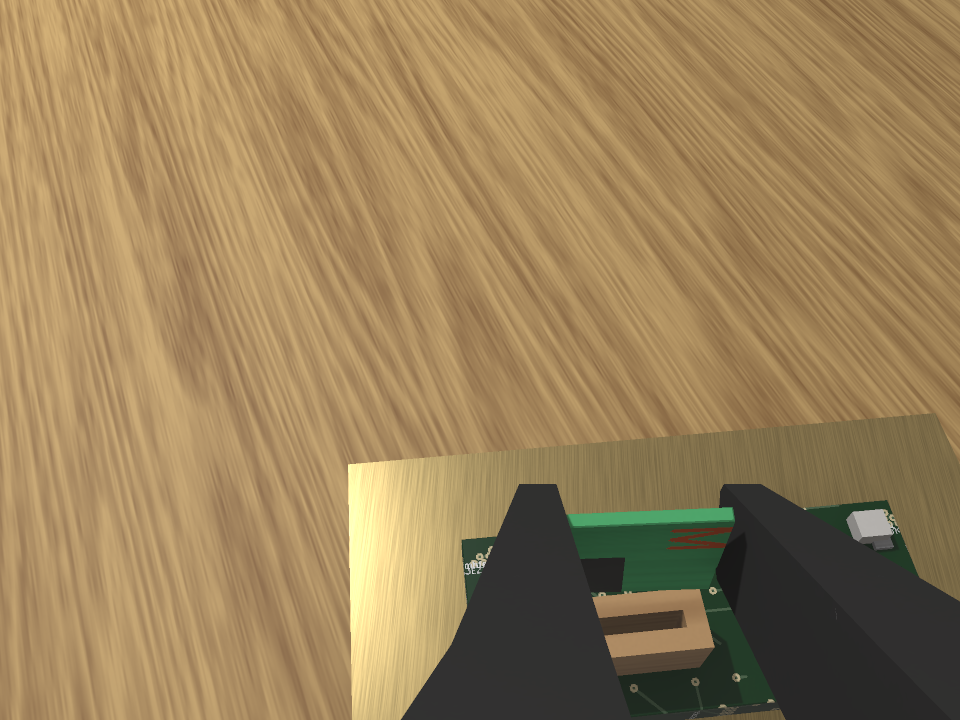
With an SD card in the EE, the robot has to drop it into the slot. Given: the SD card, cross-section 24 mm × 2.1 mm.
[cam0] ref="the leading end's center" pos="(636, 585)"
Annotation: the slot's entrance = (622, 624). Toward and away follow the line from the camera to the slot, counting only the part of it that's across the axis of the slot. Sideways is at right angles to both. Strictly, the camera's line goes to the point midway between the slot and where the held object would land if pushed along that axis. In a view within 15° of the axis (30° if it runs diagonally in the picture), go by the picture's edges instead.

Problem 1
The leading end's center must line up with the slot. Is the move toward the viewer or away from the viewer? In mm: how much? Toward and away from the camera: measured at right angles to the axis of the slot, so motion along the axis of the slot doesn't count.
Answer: 2.4 mm away
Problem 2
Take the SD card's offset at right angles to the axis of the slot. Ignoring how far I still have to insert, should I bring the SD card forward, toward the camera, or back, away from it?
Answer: I should bring it back.
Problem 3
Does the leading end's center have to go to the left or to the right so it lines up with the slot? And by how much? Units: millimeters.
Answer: 0.4 mm right
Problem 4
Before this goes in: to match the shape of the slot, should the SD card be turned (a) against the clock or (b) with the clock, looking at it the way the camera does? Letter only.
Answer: a
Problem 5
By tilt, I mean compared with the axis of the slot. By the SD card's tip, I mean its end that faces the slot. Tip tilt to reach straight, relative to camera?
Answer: 6° toward the camera.
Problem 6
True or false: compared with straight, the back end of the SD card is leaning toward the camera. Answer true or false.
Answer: true
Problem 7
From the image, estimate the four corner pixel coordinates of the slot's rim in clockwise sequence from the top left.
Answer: (557, 622), (683, 609), (687, 627), (560, 640)
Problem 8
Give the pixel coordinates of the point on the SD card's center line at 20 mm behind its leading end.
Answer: (642, 546)
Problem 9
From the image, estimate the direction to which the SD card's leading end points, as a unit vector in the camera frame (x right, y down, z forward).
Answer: [0.11, 0.52, 0.85]
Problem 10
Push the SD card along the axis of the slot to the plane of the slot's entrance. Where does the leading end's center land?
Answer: (615, 634)
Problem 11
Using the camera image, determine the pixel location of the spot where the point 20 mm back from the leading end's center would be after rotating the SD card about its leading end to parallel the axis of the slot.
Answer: (656, 538)
